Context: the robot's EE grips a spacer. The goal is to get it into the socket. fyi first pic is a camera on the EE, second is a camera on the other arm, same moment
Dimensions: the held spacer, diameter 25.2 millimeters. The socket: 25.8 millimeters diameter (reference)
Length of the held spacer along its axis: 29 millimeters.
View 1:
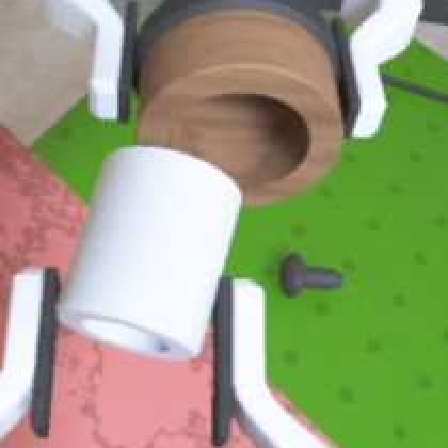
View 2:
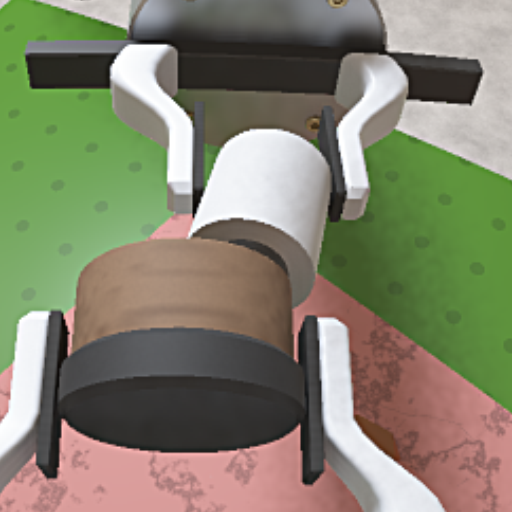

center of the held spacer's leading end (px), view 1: (172,183)
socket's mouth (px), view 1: (239,144)
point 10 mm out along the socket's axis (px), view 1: (241,186)
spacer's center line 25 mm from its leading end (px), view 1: (132,314)
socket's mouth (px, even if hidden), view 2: (184,290)
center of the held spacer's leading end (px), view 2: (247,270)
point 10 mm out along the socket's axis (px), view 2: (185,241)
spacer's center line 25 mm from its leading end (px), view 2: (270,187)
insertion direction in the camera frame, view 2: [-0.02, 0.90, -0.44]
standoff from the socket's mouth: 6.6 mm
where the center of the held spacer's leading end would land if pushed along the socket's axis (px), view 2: (248,302)
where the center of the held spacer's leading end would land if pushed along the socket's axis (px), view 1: (173,155)

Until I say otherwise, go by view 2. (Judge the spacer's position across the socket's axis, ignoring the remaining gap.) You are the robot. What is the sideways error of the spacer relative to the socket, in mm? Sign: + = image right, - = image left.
+11.5 mm

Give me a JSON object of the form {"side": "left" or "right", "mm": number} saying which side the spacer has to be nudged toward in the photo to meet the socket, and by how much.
{"side": "left", "mm": 11.5}

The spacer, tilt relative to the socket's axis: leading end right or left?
left

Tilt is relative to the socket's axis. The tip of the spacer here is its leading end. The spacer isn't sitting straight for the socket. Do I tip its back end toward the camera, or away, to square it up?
Toward

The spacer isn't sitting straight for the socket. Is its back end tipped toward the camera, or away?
Away

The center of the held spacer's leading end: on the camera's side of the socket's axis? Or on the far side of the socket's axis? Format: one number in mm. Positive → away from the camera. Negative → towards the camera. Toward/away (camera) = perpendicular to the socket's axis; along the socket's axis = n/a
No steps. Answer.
4.8

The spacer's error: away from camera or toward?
Away from the camera.

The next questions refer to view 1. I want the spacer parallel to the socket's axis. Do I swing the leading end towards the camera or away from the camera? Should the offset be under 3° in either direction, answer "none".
away

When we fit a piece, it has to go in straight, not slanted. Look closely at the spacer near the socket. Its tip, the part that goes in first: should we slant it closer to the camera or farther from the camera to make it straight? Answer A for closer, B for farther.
B
